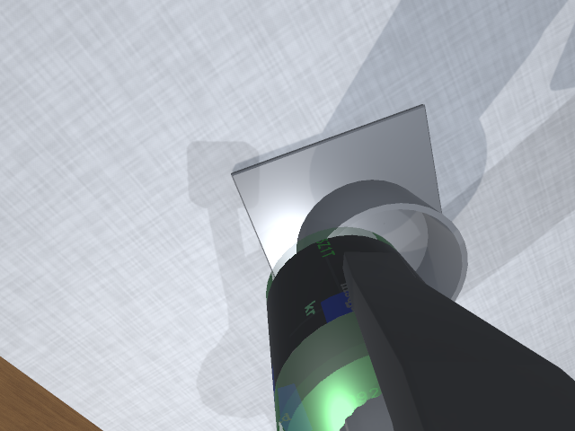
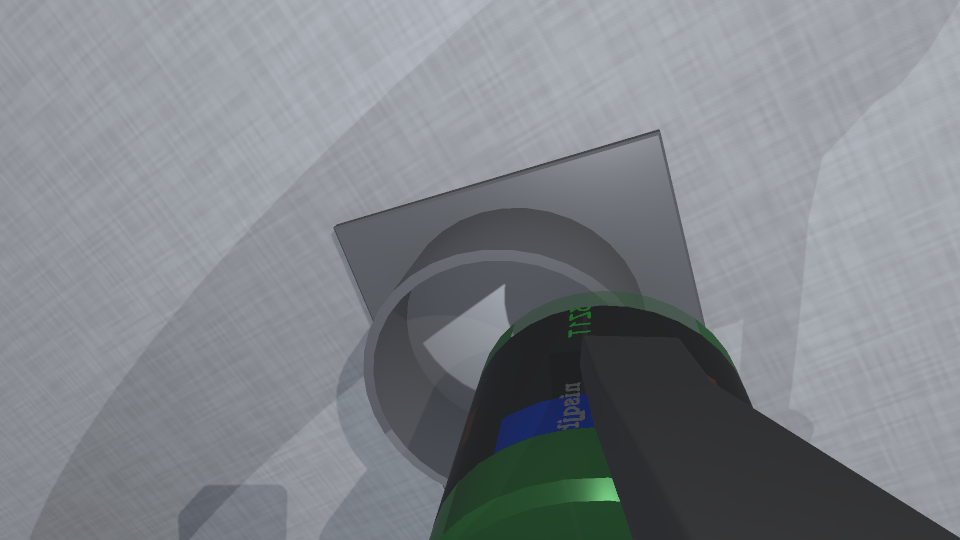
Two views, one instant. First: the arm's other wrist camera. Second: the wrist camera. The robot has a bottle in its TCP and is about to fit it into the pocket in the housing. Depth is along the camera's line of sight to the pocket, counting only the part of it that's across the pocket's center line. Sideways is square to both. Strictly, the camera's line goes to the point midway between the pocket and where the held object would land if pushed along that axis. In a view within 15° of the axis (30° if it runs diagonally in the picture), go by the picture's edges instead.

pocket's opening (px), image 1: (388, 280)
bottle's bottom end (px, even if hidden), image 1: (336, 289)
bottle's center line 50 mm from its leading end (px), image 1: (375, 383)
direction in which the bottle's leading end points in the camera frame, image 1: [-0.11, -0.38, 0.92]
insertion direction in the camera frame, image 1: [-0.11, -0.38, 0.92]
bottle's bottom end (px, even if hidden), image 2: (605, 404)
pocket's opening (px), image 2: (504, 388)
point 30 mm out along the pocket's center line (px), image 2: (486, 465)
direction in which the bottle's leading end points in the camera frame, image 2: [0.17, -0.37, 0.91]
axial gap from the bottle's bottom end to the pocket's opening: 3.5 mm
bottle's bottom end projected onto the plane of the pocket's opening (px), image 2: (605, 396)
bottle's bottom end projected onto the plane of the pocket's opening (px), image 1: (334, 285)

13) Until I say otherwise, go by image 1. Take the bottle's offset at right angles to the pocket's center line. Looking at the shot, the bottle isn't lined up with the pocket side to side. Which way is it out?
Left

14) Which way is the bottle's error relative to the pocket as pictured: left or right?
Left
